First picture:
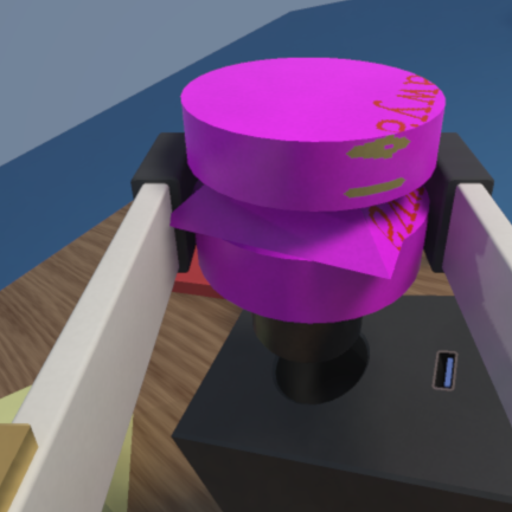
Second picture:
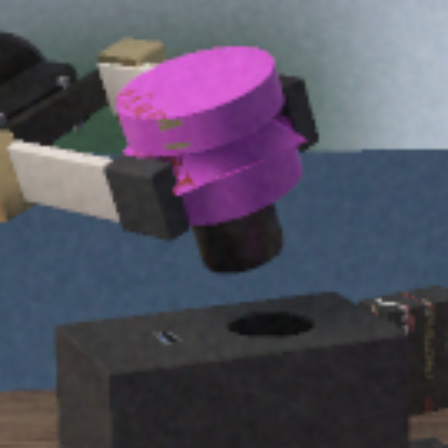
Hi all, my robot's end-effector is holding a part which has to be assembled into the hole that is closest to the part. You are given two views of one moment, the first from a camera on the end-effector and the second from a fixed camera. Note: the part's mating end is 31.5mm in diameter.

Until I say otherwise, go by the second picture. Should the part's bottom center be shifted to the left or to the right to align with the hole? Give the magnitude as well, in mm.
right, 9.3 mm

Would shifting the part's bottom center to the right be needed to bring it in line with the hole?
yes

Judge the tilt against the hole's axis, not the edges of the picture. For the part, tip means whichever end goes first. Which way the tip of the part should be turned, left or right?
It should be turned to the left.

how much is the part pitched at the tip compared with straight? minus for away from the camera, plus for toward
-13°

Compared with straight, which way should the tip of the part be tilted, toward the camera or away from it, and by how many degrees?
Toward the camera, 13°

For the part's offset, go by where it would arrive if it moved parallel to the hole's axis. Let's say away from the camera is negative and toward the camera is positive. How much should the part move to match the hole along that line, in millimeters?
+4.6 mm
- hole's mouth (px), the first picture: [319, 359]
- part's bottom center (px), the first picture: [306, 321]
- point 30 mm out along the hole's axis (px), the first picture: [291, 292]
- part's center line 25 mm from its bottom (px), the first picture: [308, 251]
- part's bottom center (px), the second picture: [243, 253]
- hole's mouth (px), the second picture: [269, 324]
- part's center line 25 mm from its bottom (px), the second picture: [226, 193]
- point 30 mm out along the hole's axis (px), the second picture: [269, 245]
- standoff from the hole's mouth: 26.0 mm
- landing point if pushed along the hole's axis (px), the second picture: [244, 321]
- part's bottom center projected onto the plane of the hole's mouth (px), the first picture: [332, 381]

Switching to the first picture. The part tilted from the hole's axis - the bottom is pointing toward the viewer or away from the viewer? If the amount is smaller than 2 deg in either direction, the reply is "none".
away

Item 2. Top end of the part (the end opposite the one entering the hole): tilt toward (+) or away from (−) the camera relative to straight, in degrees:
5°
